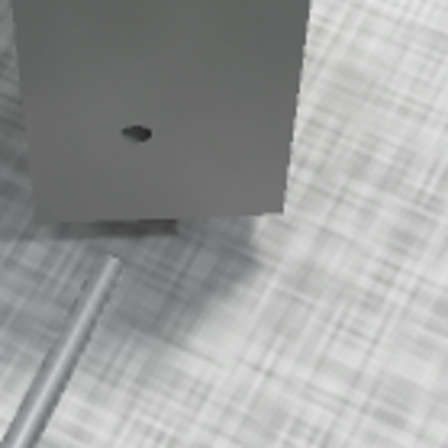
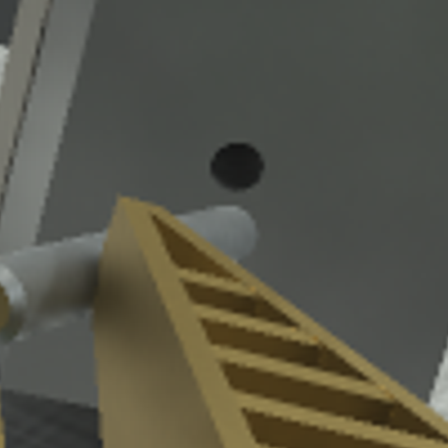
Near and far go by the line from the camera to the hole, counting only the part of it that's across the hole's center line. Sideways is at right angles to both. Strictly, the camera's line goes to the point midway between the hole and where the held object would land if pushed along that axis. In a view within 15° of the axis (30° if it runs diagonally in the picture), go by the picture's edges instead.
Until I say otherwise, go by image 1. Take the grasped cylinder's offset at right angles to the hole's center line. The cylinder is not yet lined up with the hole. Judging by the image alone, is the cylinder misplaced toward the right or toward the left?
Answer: Toward the left
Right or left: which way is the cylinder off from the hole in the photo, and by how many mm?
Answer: Left, 5 mm
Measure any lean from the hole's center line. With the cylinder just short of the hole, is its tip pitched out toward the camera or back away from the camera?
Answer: Back away from the camera
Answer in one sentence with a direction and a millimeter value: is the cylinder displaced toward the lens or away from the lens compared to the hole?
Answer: It is displaced 2 mm toward the lens.
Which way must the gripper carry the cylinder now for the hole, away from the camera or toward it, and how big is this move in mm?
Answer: Away from the camera, 2 mm.
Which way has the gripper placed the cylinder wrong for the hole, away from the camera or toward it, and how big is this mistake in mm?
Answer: Toward the camera, 2 mm.
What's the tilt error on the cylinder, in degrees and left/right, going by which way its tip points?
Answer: 23° right
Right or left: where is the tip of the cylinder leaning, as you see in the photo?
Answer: right
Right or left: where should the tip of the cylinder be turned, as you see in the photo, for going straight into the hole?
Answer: left
